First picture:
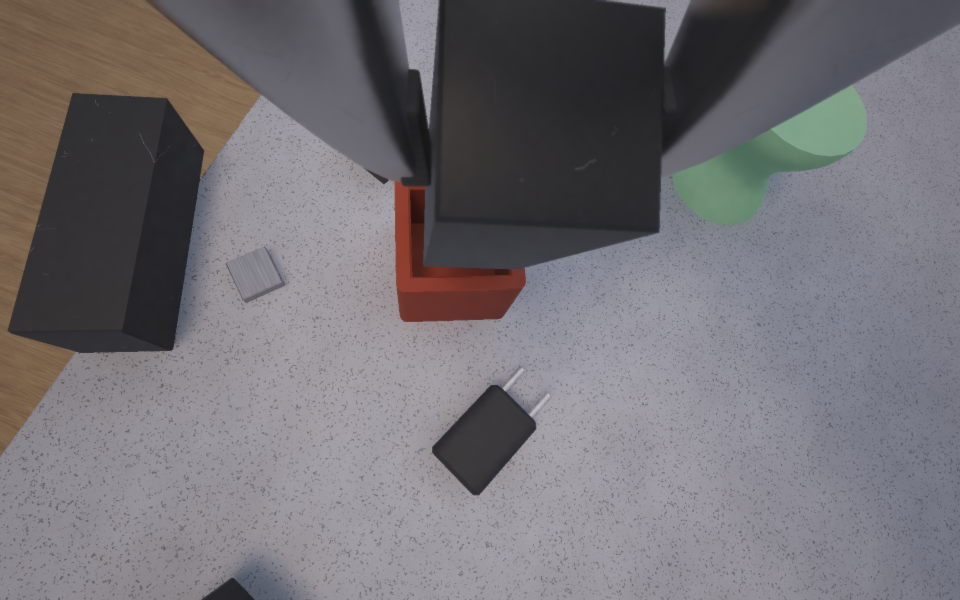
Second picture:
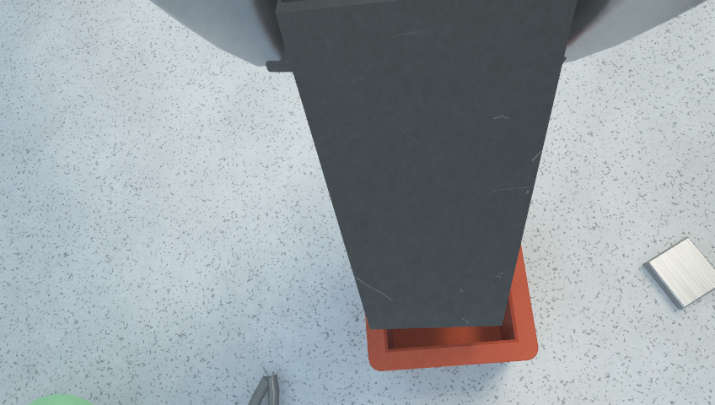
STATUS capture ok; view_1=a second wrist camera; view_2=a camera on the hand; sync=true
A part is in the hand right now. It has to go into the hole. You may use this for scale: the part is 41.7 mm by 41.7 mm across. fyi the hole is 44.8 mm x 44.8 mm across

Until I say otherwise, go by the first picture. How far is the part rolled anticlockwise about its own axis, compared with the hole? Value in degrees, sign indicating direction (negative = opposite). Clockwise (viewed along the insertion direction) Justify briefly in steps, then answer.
Across its tip, its midline runs from (426, 218) to (516, 222)
Matched to the hole, that would run from (426, 220) to (516, 220)
So it's rolled about 3° clockwise
Answer: -3
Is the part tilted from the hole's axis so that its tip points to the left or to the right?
Left
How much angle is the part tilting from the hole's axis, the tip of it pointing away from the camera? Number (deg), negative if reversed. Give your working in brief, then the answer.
If it were straight, the part would be seen about 29° from end-on
It's seen about 12° from end-on
Its rear end leans 29 - 12 = 17° nearer to the camera, so its tip points further from the camera
Answer: 17
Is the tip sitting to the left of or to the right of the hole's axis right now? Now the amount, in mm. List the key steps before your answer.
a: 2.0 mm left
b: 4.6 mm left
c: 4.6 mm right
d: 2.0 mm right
Tip at (472, 220), hole at (459, 230)
Gap along the axis ≈ 13.7 mm
Pushed straight in, it lands at (468, 234)
Its miss has a component of 9.9 px to the right
Scale that way ≈ 2.13 px/mm
Offset = 9.9 / 2.13 = 4.6 mm
Answer: c
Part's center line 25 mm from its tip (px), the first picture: (480, 209)
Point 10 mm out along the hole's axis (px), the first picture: (461, 220)
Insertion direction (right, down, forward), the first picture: [-0.14, 0.31, 0.94]
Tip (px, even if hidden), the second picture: (431, 270)
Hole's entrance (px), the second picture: (443, 281)
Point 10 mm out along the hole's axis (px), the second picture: (444, 276)
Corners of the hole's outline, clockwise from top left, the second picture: (377, 228), (496, 216), (515, 339), (387, 349)
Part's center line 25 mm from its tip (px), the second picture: (429, 231)
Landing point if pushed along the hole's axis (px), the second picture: (431, 276)
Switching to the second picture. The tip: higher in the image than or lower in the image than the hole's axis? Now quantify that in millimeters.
1.7 mm higher
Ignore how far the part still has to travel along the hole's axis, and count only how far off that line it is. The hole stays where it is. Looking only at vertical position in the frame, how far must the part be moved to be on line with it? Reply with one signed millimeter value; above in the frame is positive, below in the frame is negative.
-1.7 mm
